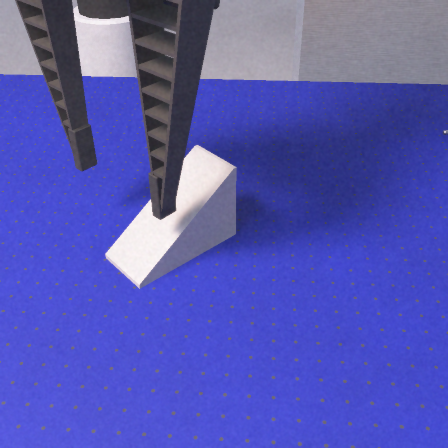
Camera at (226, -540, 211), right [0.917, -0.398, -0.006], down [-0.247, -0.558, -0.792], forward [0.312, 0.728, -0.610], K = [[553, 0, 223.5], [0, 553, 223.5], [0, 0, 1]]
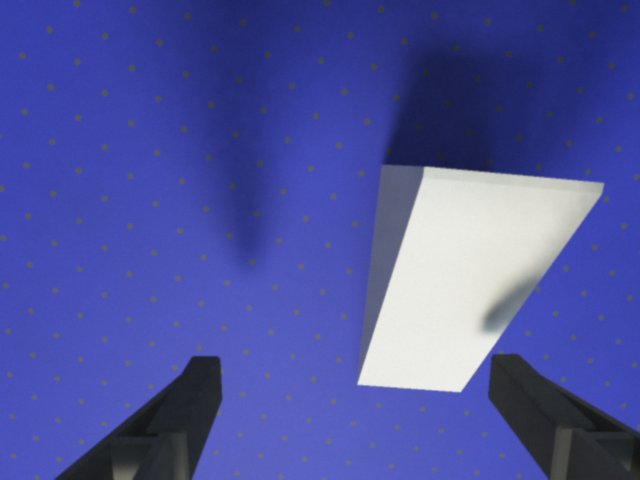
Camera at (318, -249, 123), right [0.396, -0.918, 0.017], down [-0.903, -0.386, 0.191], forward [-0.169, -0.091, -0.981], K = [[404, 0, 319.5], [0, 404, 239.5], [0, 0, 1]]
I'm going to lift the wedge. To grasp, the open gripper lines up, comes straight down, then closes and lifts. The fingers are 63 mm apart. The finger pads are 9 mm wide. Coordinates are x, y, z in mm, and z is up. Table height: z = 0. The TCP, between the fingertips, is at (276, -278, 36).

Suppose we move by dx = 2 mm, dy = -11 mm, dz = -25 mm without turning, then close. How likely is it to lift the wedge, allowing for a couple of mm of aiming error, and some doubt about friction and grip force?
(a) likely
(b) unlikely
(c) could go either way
a

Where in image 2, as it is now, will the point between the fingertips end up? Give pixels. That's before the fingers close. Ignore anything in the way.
(384, 340)
